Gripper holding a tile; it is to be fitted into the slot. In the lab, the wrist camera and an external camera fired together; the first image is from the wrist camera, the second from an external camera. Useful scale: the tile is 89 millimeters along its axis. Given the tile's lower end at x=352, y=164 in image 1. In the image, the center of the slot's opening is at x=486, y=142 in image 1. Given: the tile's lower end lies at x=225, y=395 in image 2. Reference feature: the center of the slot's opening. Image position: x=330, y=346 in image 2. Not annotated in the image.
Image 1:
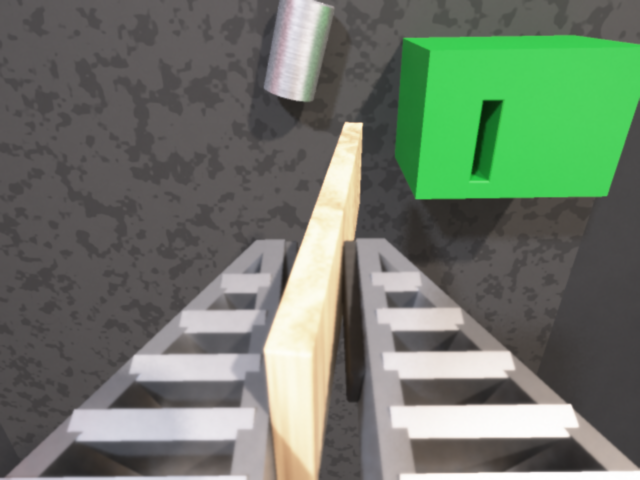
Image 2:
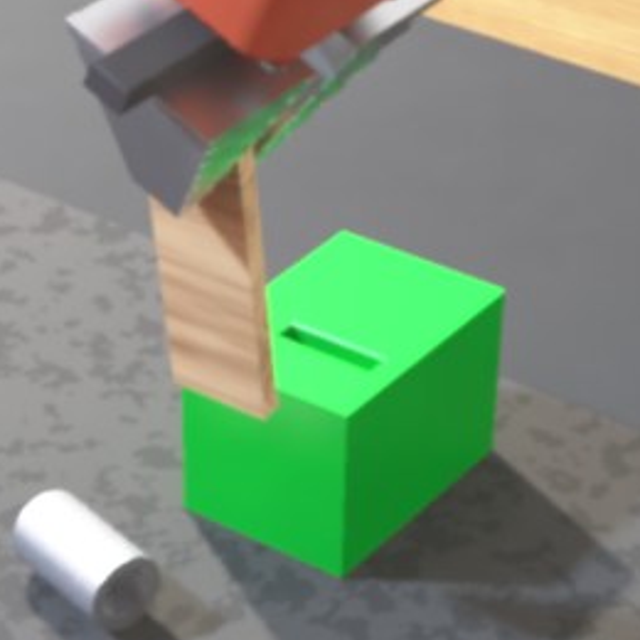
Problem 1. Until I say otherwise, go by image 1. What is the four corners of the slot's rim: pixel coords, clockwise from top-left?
x=483, y=101, x=503, y=100, x=488, y=181, x=470, y=181

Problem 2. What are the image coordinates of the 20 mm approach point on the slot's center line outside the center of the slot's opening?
x=511, y=164

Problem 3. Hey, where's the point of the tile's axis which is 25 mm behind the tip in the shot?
x=344, y=199

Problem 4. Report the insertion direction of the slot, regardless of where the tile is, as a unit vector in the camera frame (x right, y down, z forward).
[0.00, -0.48, 0.88]

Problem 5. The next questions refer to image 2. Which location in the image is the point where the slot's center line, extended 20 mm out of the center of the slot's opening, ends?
x=332, y=268

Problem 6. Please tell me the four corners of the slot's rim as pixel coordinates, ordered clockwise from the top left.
x=276, y=334, x=292, y=323, x=385, y=359, x=369, y=371

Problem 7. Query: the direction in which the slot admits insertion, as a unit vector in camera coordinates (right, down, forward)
[0.05, 0.78, 0.62]

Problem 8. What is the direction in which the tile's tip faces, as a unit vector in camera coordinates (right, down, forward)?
[0.14, 0.70, 0.70]

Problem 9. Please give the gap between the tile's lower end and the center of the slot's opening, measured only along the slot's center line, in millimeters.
10.7

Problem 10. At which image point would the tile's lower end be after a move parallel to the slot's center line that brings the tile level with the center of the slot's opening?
x=225, y=437

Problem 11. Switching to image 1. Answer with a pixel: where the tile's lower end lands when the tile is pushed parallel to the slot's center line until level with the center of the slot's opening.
x=350, y=152

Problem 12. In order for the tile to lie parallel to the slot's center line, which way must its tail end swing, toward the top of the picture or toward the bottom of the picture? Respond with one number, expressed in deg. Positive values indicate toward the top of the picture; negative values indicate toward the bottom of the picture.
0

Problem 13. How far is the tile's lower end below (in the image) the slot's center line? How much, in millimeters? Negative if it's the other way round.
3.0

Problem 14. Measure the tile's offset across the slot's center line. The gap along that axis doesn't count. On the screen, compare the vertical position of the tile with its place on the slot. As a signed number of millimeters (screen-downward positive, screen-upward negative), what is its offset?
+3.0 mm

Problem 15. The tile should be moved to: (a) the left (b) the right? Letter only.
b

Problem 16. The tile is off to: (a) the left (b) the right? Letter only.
a

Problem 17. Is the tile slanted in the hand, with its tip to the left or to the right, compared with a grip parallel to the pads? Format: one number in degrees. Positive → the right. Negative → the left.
8

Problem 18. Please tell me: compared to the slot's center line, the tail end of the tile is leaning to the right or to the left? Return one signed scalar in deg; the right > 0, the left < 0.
-8

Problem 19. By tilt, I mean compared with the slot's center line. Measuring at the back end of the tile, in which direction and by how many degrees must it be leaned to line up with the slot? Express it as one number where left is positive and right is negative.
-8°

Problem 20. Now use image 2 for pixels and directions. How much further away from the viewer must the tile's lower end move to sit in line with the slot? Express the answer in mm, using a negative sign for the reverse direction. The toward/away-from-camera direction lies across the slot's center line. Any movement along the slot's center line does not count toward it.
34.9

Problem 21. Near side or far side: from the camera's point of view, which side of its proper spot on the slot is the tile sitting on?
Near side

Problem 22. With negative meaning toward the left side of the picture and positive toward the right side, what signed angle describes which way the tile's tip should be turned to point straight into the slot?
-5°

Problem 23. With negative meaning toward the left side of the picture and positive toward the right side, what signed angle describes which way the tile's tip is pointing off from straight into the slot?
+5°
